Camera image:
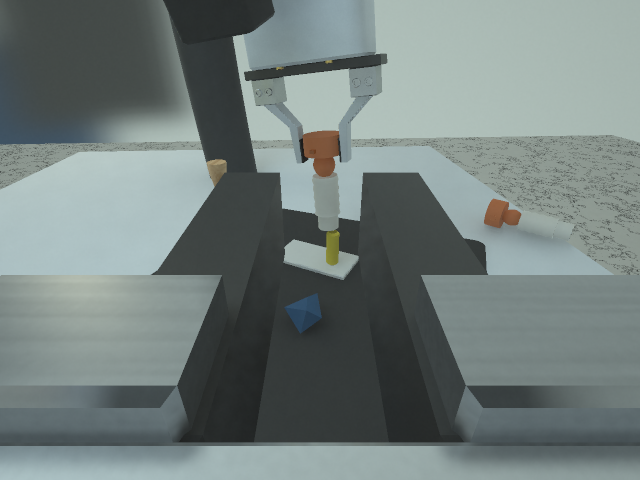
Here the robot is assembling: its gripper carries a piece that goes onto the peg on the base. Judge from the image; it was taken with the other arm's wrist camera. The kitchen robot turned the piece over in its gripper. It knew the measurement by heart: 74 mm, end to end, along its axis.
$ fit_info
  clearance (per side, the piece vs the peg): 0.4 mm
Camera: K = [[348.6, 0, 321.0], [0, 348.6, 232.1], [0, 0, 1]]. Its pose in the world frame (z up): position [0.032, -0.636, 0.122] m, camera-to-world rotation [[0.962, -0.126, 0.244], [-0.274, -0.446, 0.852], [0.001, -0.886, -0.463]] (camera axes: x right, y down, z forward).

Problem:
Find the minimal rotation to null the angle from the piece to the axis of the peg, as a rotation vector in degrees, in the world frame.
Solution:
[3, 4, 0]
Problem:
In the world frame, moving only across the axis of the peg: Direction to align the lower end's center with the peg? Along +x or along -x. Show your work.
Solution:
Move right ≈ 3.4 mm, along [0.95, -0.30, 0.00]
Move farther from the camera ≈ -1.3 mm, along [0.30, 0.95, 0.00]
x: 3.4 × 0.95 + -1.3 × 0.3 = 2.8 mm
Answer: +x
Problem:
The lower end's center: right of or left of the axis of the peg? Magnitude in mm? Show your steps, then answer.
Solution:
Lower end at (328, 227), peg at (332, 231)
Gap along the axis ≈ 3.3 mm
Pushed straight on, it lands at (328, 230)
Its miss has a component of 4.2 px left
Scale that way ≈ 1.22 px/mm
Offset = 4.2 / 1.22 = 3.4 mm
Answer: left, 3.4 mm
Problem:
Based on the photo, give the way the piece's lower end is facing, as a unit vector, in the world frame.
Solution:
[0.06, -0.05, -1.00]
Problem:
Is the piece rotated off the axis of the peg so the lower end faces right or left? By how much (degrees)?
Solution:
right, 4°
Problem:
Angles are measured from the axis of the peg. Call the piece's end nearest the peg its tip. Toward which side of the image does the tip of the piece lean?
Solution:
Right
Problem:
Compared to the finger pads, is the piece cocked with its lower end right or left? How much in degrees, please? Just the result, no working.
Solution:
left, 2°
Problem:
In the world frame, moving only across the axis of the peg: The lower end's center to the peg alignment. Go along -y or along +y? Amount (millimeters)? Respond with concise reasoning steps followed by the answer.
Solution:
Move right ≈ 3.4 mm, along [0.95, -0.30, 0.00]
Move farther from the camera ≈ -1.3 mm, along [0.30, 0.95, 0.00]
y: 3.4 × -0.3 + -1.3 × 0.95 = -2.3 mm
Answer: -y, 2.3 mm
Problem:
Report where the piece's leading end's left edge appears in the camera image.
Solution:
(318, 227)
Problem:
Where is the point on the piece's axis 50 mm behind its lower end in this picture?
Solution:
(324, 167)
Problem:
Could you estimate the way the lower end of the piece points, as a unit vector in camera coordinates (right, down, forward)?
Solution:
[0.08, 0.90, 0.43]
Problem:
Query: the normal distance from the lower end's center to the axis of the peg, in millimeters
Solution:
3.7 mm
